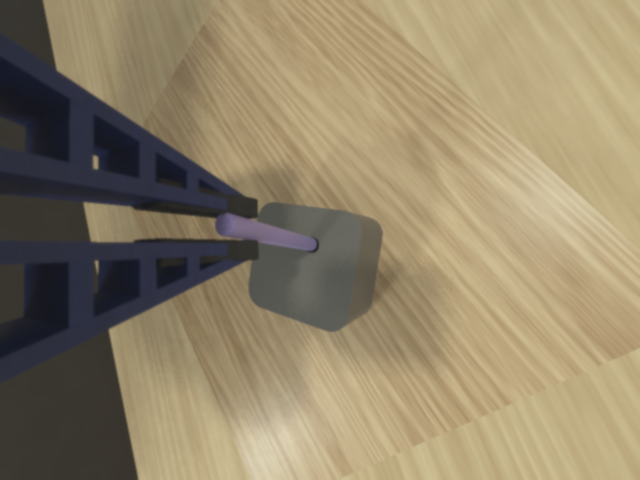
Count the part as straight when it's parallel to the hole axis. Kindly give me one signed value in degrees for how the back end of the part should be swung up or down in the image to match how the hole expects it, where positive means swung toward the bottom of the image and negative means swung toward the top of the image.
+4°
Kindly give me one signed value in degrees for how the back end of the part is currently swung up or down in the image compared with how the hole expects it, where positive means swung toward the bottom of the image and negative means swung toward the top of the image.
-4°
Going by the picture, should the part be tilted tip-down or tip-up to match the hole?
tip-up
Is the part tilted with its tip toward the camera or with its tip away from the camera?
It's tilted 10° with its tip away from the camera.
